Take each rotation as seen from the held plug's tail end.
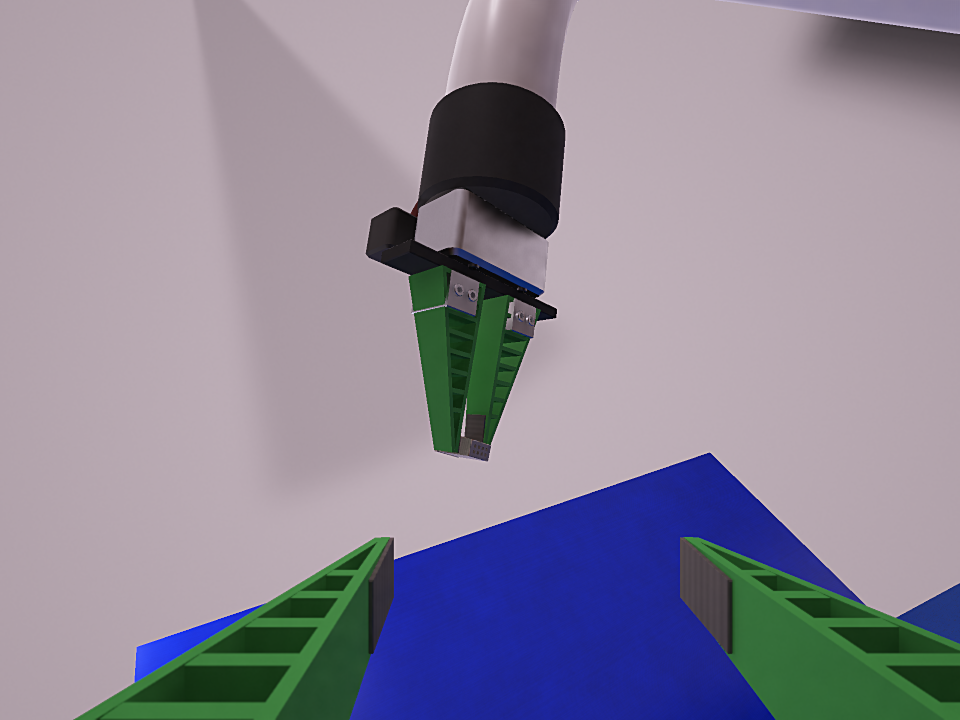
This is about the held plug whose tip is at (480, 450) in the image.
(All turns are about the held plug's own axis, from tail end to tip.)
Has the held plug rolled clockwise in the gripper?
No

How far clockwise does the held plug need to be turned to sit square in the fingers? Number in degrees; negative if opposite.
8
